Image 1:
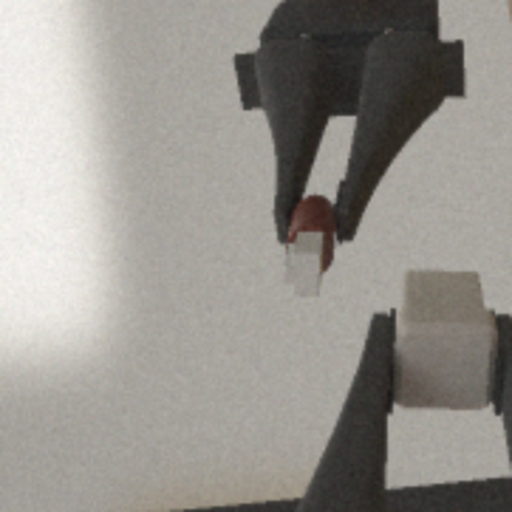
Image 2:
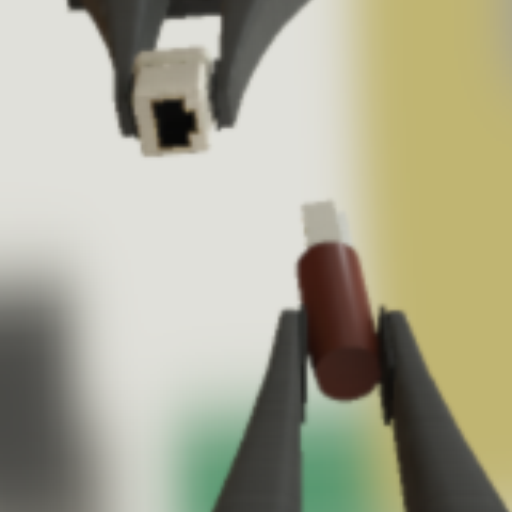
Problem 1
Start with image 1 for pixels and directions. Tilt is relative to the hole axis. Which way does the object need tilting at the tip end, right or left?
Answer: Left

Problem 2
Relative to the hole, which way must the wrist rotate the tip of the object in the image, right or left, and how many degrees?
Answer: Left, 1.9 degrees

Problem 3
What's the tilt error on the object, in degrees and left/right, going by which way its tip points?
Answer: 1.9° right

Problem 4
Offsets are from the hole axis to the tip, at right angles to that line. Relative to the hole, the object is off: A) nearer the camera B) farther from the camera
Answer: B

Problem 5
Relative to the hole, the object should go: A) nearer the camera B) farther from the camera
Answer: A

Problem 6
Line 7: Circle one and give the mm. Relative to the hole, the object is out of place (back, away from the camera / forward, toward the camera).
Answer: Back, away from the camera, 12.8 mm

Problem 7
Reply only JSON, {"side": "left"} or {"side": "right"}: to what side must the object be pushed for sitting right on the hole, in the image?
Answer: {"side": "right"}

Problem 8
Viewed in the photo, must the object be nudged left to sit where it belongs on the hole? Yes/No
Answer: No

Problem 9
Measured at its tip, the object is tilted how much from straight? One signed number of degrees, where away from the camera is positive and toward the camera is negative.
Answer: -4.9°

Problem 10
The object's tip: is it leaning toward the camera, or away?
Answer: toward

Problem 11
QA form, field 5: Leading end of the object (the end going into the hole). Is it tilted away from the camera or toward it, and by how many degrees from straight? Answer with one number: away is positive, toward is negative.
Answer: -4.9°
